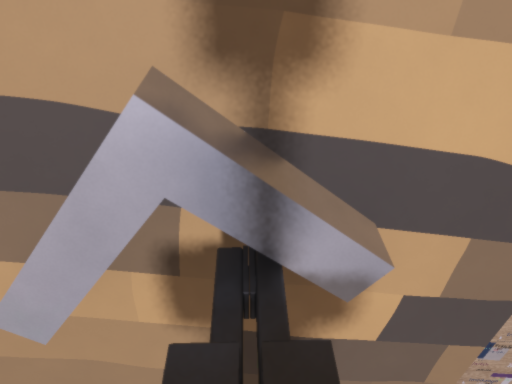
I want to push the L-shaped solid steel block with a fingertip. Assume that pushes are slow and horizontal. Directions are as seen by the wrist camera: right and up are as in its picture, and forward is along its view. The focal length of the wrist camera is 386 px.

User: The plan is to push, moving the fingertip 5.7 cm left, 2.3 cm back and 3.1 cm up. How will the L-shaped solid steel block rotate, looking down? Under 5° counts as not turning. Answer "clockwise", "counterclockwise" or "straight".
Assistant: straight

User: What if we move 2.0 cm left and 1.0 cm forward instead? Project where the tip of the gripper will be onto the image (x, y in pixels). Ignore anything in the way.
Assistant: (202, 253)

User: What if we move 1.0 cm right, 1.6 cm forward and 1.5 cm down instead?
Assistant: (272, 285)
